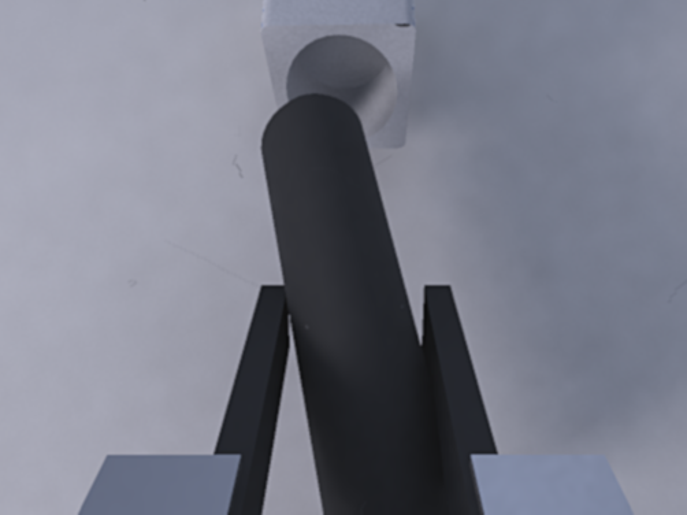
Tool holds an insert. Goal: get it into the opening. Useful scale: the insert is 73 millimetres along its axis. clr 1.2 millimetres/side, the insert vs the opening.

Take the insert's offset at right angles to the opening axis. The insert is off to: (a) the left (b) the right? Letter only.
a
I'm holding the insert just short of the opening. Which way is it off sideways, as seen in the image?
Left.
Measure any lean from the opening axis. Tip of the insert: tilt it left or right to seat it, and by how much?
Right by 12°
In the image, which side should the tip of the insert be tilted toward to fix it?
Right
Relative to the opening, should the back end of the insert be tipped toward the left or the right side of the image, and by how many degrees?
Toward the left side, 12 degrees
